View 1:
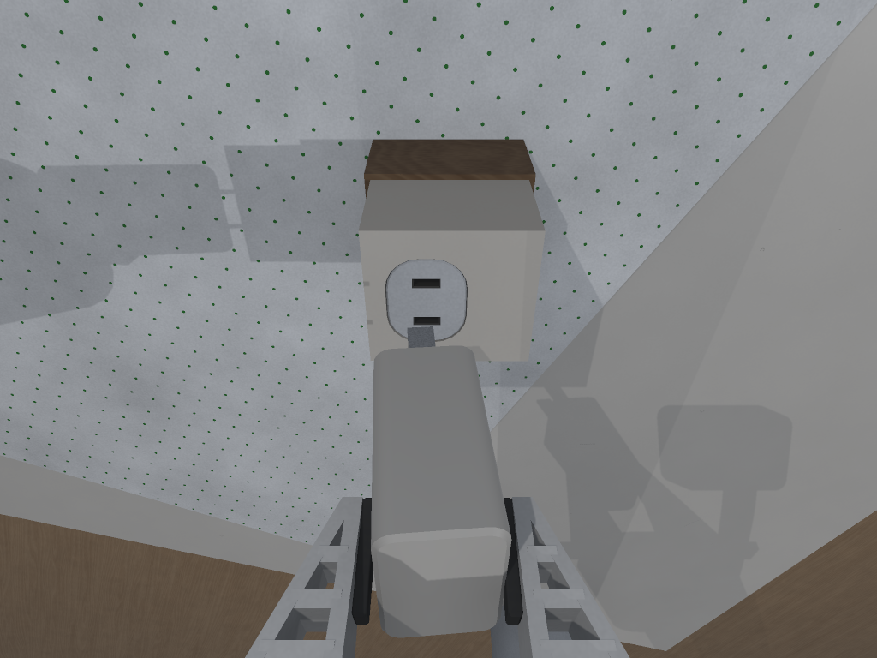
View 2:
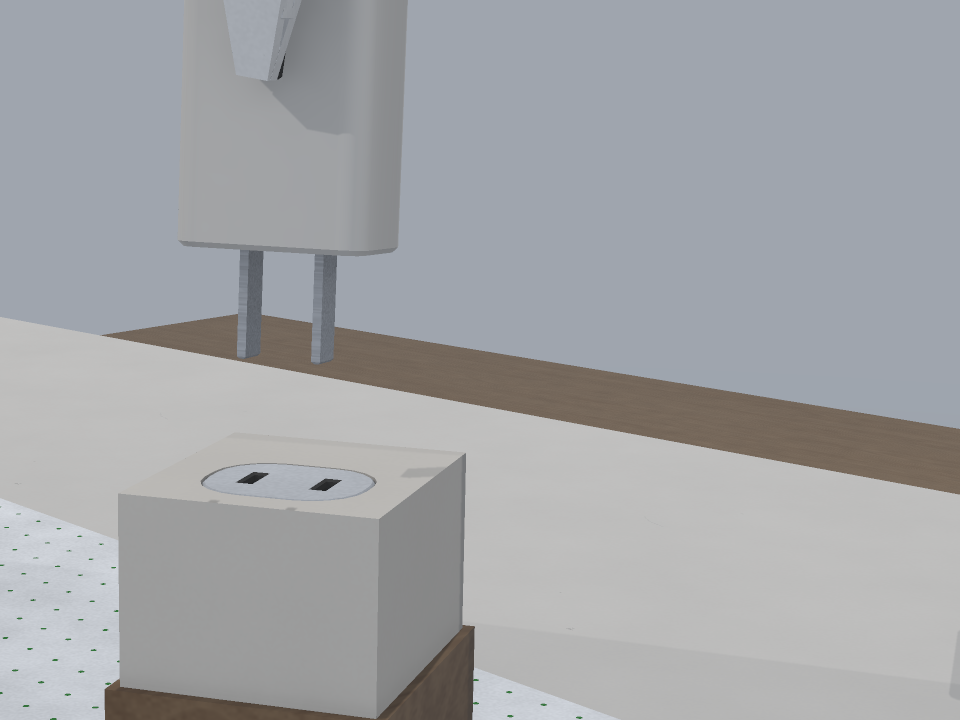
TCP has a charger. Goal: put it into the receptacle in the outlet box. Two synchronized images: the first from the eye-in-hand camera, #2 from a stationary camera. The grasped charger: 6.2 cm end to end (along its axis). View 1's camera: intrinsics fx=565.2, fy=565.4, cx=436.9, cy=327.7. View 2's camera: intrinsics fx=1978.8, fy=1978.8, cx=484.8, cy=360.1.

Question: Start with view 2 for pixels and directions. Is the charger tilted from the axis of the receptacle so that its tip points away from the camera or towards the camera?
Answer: towards
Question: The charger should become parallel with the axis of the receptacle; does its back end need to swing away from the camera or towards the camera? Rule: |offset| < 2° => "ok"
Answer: towards
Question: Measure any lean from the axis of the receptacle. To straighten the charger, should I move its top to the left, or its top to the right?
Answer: Top to the left
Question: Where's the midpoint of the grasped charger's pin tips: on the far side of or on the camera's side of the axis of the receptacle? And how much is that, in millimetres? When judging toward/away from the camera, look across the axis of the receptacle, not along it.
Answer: 1.0 mm to the camera's side
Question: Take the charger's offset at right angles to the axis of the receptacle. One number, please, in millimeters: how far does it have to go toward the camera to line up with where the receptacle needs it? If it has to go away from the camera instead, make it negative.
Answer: -1.0 mm
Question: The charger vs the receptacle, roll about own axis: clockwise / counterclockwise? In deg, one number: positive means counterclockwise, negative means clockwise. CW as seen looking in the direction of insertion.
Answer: 0
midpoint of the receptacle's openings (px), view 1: (426,302)
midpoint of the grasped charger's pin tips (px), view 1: (420,348)
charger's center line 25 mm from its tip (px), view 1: (427,422)
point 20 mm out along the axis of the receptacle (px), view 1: (425,348)
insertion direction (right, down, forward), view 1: [0.00, -0.61, 0.79]
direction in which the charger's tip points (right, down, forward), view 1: [-0.08, -0.61, 0.79]
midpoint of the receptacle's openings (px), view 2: (289,481)
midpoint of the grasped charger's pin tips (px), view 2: (285,359)
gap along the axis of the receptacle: 20.4 mm
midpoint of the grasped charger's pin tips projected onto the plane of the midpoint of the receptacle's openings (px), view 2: (284,482)
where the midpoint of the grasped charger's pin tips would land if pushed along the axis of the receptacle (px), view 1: (422,301)
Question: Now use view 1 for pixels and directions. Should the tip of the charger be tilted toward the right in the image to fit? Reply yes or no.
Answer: yes
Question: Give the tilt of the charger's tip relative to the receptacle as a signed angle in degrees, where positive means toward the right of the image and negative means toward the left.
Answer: -5°
